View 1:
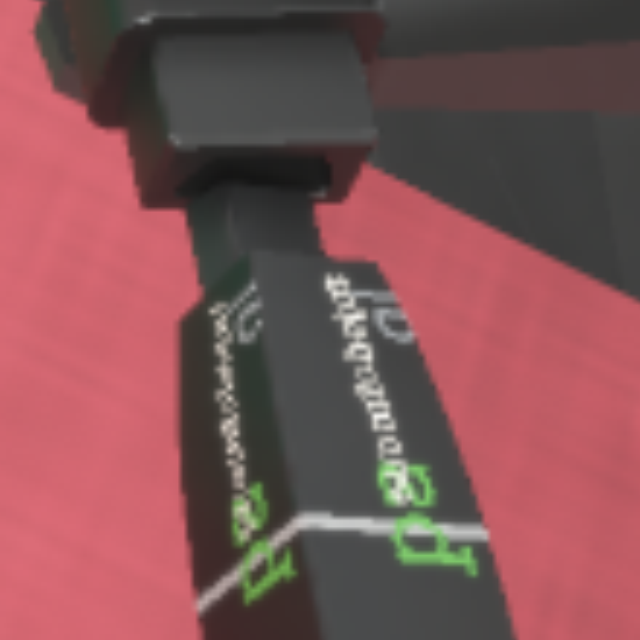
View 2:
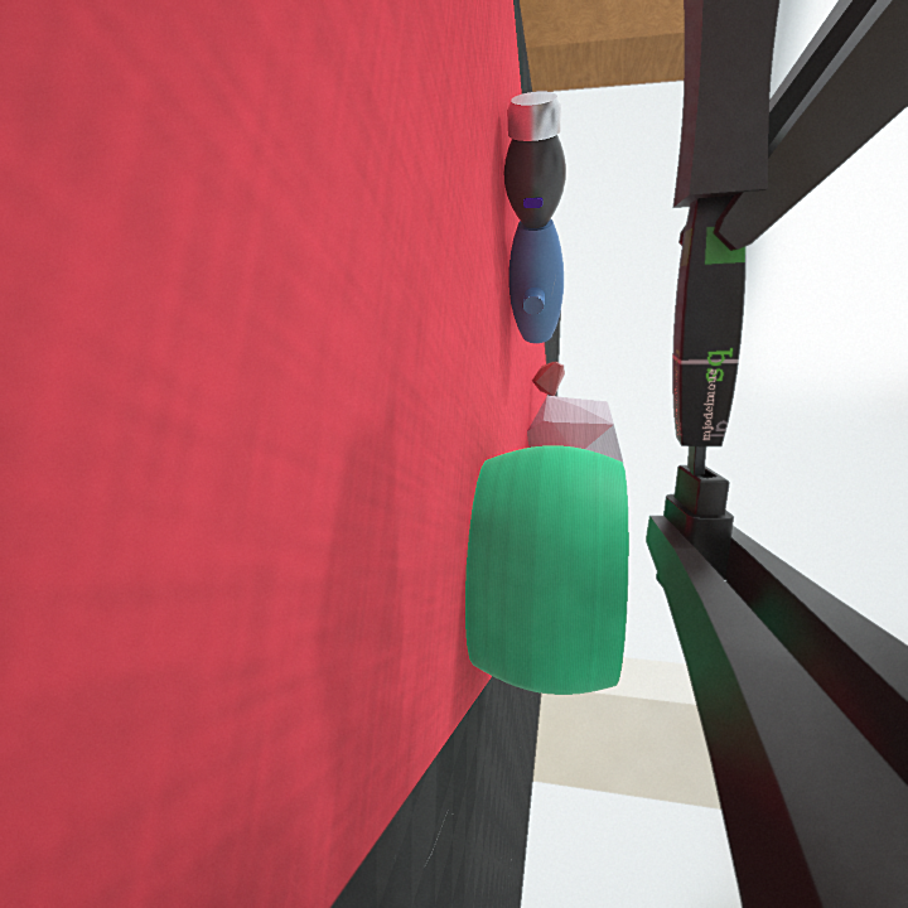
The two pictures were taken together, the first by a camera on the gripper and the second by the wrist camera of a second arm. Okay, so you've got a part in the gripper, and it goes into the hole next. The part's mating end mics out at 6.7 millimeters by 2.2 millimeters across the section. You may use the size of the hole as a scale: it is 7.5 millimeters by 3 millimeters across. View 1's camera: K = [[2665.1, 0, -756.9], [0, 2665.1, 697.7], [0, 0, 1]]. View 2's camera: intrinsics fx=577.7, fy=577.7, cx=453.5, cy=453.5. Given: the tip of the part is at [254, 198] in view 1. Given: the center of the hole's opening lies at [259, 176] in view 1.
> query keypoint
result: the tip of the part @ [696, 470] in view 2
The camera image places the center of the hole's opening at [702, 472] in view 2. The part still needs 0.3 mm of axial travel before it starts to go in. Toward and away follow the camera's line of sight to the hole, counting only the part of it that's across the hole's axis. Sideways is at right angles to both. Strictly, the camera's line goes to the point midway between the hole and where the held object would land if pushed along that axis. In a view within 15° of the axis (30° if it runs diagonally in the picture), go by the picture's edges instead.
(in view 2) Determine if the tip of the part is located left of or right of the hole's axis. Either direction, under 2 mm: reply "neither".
neither
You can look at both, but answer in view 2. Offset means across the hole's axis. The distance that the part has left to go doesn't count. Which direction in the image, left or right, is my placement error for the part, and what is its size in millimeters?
Left, 1 mm
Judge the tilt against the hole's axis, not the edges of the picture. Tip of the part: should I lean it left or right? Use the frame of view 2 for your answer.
Left.
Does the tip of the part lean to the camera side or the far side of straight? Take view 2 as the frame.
It leans to the far side, by 2°.
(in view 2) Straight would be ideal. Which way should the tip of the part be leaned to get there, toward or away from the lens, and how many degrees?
Toward the lens, 2°
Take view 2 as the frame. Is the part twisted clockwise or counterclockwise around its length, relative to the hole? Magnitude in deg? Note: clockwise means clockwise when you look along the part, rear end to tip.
13° clockwise
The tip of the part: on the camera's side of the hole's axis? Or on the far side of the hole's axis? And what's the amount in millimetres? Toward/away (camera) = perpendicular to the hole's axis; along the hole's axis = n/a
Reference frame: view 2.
1 mm to the camera's side
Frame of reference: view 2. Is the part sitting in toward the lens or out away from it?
in
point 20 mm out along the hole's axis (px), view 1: [346, 530]
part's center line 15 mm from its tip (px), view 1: [315, 469]
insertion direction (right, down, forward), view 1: [-0.02, -0.88, 0.47]
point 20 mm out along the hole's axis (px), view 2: [717, 362]
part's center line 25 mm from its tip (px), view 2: [706, 331]
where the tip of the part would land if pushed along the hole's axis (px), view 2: [695, 472]
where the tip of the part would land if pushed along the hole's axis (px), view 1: [253, 193]
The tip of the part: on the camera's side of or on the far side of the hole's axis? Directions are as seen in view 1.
far side
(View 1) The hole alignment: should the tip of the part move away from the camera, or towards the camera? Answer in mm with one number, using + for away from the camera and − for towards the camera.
-1
